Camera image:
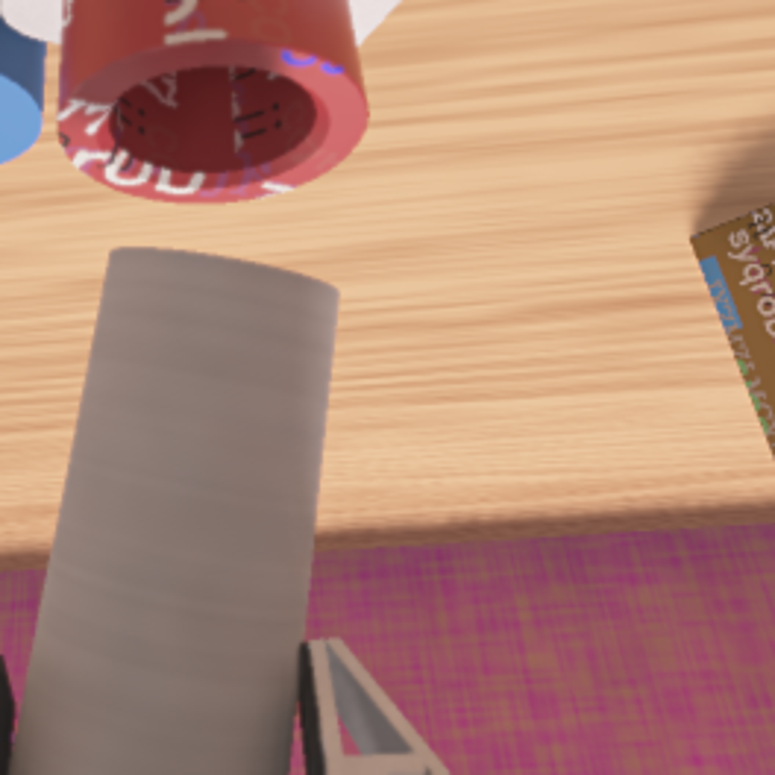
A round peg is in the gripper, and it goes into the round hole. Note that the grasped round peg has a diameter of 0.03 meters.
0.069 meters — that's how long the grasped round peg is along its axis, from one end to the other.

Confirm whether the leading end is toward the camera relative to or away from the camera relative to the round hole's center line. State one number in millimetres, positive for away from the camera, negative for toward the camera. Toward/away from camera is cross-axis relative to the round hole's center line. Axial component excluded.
-2.5
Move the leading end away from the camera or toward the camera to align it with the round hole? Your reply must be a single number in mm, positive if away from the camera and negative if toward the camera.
2.5
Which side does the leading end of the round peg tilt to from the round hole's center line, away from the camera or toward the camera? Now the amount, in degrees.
16° toward
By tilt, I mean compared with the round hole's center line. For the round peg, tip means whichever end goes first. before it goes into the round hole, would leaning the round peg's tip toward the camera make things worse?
yes
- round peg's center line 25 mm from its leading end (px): [191, 486]
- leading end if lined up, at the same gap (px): [223, 281]
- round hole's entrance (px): [213, 132]
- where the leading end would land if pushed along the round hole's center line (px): [212, 123]
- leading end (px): [223, 273]
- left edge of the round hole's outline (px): [108, 139]
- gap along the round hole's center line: 22.5 mm
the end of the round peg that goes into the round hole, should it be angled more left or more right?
left
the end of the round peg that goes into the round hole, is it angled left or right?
right
